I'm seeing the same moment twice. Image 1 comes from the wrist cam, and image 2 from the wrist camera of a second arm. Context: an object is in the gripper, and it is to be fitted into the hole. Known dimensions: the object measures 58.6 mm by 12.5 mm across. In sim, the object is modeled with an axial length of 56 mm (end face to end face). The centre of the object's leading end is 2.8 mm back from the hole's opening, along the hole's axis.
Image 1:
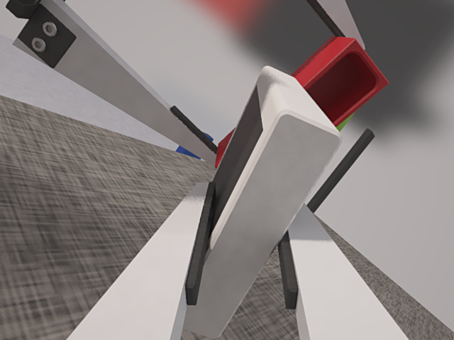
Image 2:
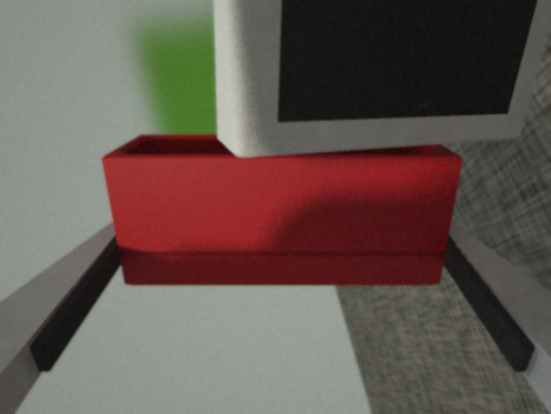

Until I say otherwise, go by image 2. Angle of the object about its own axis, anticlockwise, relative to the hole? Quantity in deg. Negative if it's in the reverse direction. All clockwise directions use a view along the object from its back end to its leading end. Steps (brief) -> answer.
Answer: Across its leading end, its midline runs from [228, 148] to [494, 132]
Matched to the hole, that would run from [224, 133] to [535, 145]
So it's rolled about 22° anticlockwise
Answer: 22
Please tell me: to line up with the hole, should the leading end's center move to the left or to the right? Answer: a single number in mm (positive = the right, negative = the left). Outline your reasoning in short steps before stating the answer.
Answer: Leading end at [380, 139], hole at [282, 143]
Gap along the axis ≈ 2.8 mm
Pushed straight in, it lands at [379, 154]
Its miss has a component of 97.4 px to the right
Scale that way ≈ 5.1 px/mm
Offset = 97.4 / 5.1 = 19.1 mm
Answer: -19.1
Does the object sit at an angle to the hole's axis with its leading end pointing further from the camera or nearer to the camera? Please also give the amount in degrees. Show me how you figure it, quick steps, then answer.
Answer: Leading end at [380, 139]
20 mm back along its center line: [397, 18]
If it were straight, that would be at [392, 18]
The difference has a component of 0.2 px nearer to the camera
At about 1.06 px/mm, that's 0.2 / 1.06 = 0.2 mm
Its back end leans asin(0.2 / 20) = 1° that way, so its leading end points further from the camera
Answer: 1 deg further
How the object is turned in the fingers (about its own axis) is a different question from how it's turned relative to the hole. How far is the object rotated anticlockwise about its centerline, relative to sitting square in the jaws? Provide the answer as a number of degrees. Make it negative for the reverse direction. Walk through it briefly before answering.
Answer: Across its leading end, its midline runs from [228, 148] to [494, 132]
Square in the fingers, that would run from [266, 168] to [446, 122]
So it's rolled about 23° clockwise
Answer: -23
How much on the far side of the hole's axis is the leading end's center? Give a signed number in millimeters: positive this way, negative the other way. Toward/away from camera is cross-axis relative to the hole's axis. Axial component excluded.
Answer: -6.5
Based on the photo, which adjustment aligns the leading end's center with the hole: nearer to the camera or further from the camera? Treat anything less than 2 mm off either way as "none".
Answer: Further
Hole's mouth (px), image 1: [297, 127]
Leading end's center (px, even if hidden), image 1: [245, 147]
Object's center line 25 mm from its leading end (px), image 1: [244, 178]
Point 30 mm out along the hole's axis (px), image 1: [316, 159]
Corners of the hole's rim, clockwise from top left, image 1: [222, 167], [354, 48], [381, 83], [250, 193]
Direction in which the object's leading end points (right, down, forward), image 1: [0.04, -0.43, 0.90]
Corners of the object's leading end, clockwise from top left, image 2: [219, 140], [472, 127], [518, 138], [238, 158]
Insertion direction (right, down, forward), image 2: [0.00, 0.93, 0.37]
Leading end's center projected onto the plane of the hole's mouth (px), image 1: [244, 144]
